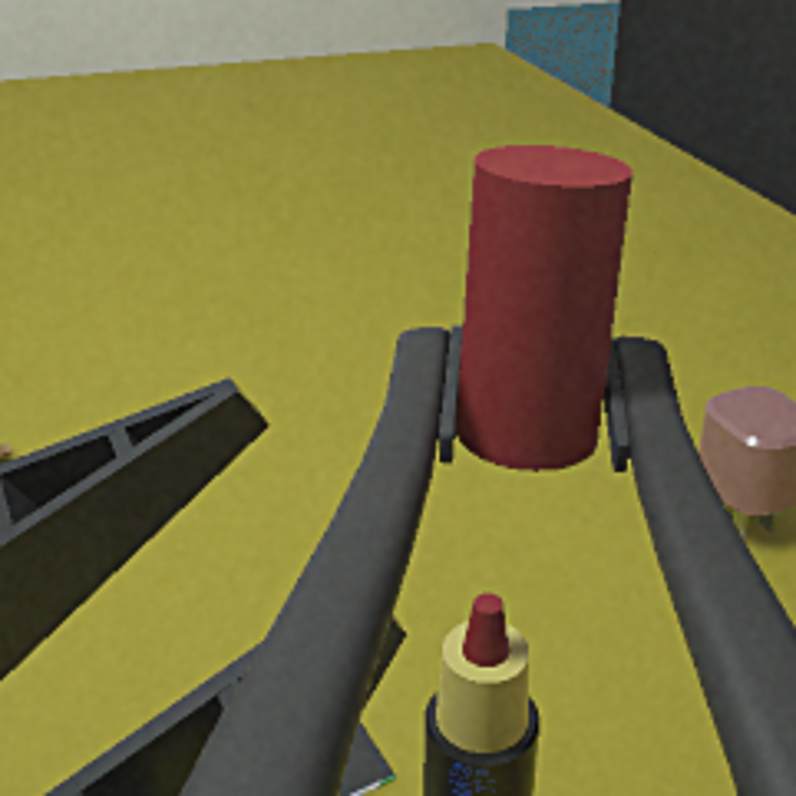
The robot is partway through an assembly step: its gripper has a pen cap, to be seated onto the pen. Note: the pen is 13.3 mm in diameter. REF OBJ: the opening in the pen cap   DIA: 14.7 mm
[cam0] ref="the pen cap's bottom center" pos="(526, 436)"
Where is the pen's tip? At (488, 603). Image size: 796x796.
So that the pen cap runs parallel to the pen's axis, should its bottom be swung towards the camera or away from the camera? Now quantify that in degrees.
5° away

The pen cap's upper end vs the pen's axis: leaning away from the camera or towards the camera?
away

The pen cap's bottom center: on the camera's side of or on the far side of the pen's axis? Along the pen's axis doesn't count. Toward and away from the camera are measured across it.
far side

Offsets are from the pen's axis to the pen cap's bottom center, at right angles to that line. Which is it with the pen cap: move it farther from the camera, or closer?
Move it closer to the camera, 1.1 mm.
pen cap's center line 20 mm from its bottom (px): (541, 283)
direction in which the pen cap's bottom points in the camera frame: [-0.06, 0.91, 0.40]
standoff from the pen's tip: 26.3 mm
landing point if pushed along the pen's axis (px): (515, 599)
